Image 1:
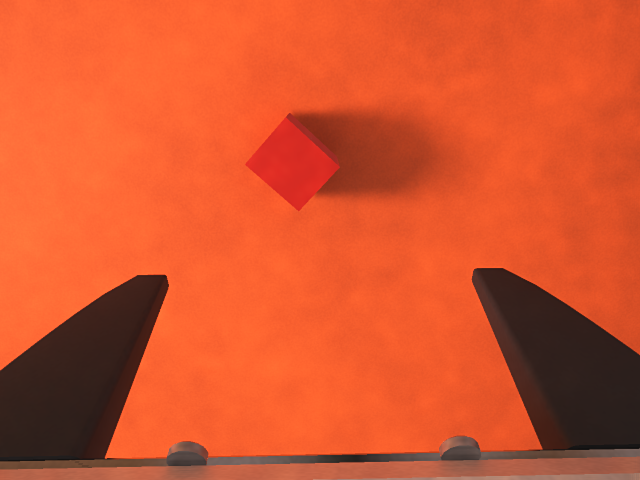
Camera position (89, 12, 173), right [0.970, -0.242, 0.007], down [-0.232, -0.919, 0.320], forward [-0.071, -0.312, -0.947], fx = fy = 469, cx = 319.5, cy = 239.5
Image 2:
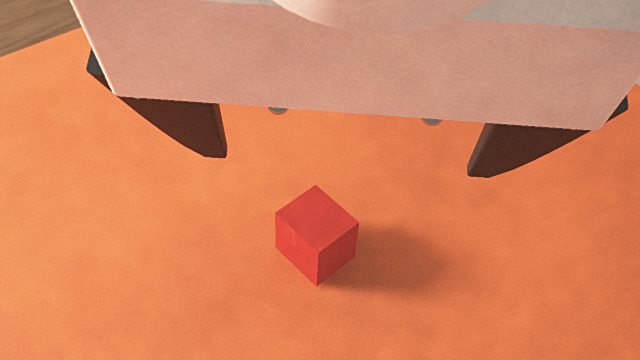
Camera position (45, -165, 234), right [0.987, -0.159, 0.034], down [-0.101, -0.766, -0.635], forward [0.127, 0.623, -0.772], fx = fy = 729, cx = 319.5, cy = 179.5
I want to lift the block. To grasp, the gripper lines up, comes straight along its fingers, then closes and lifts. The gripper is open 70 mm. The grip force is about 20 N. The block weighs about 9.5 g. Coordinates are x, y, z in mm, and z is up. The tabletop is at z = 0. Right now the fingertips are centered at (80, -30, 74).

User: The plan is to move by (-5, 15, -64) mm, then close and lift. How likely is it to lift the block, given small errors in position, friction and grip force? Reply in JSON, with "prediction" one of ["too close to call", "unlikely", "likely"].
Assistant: {"prediction": "too close to call"}

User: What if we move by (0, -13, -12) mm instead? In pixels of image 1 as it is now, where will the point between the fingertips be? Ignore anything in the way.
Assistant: (331, 304)

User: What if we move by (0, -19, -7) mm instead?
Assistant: (337, 332)
